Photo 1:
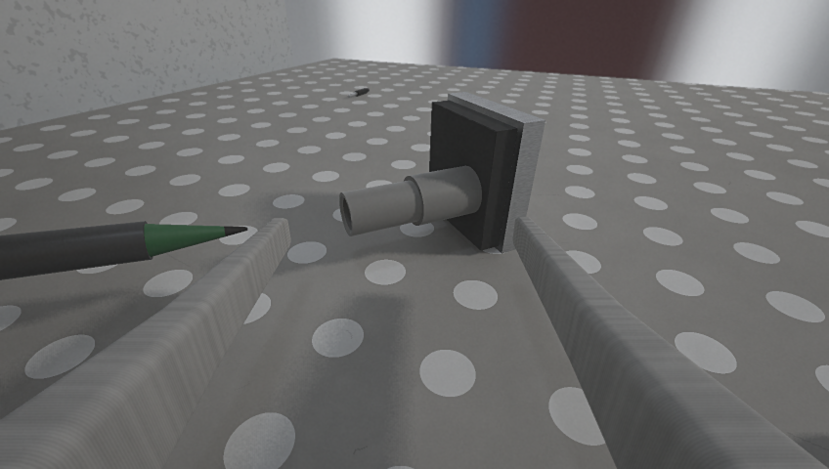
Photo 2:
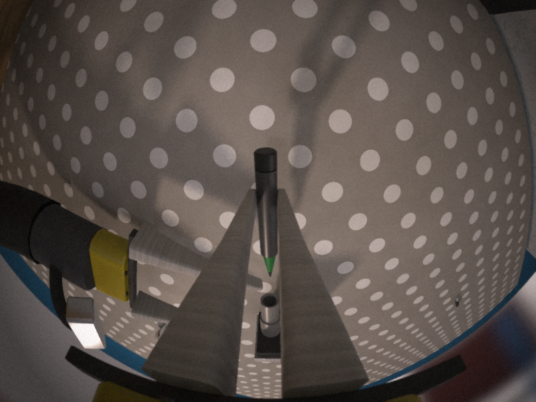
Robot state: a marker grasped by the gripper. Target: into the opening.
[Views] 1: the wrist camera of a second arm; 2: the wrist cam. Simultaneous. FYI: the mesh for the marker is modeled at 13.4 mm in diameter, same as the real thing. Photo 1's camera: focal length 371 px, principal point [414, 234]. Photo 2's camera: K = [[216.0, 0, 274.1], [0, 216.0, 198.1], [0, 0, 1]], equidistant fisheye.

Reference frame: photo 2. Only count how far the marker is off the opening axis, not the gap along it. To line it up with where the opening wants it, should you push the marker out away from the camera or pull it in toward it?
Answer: Push out

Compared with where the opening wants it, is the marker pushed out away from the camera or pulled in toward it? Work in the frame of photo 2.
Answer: Pulled in

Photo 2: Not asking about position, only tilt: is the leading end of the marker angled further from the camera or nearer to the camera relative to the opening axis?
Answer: further
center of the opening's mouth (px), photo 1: [345, 214]
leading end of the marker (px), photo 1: [247, 228]
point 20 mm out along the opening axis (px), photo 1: [296, 224]
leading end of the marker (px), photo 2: [270, 276]
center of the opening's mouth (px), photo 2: [269, 300]
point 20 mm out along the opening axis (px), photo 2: [269, 287]
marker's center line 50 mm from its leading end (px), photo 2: [268, 233]
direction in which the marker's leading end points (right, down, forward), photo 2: [0.01, 0.85, 0.53]
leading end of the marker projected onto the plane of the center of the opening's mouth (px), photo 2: [270, 301]
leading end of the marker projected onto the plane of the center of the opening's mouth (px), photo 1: [344, 209]

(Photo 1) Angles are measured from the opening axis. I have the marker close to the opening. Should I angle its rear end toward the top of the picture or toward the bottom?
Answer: Bottom

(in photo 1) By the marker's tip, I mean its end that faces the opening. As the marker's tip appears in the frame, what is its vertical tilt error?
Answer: Tip tilted down

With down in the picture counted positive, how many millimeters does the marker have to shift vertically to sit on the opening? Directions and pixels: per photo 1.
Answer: 2.2 mm

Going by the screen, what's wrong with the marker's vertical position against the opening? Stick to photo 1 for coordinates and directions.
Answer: It's high
